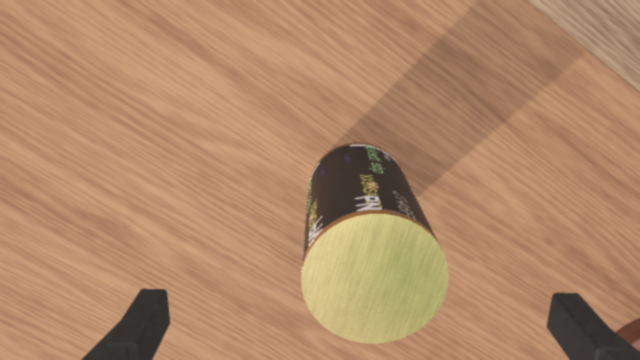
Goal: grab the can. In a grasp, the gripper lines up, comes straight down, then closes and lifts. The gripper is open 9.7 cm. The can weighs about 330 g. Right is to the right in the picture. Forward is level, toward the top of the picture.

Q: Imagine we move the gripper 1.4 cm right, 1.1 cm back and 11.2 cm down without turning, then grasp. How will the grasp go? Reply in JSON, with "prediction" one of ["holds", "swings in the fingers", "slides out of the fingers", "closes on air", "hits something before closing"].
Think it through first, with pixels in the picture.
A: Open fingertips: (270, 194) and (473, 196)
Their height above the table: 9.6 cm
Way in: clear.
The fingers overlap it by 2.6 cm from their tips.
They meet a corner or a slope.
That's too steep for friction to hold.
Answer: {"prediction": "slides out of the fingers"}

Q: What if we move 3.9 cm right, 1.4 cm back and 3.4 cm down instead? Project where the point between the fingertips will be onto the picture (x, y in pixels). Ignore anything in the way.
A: (467, 287)

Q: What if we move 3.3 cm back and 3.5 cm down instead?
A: (349, 332)
